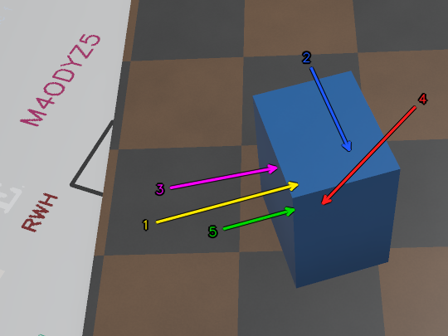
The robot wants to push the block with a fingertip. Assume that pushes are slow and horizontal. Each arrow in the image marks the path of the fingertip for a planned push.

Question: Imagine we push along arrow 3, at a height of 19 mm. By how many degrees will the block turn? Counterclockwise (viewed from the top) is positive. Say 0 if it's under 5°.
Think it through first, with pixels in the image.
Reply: The push goes from [171, 187] to [275, 167].
In the image, it goes mostly right.
The center of mass is at [323, 182]. Projected to the push's height, it's at [322, 201].
The push's line passes above the center of mass.
Pushing right, above the center of mass, turns it clockwise.
Answer: -20
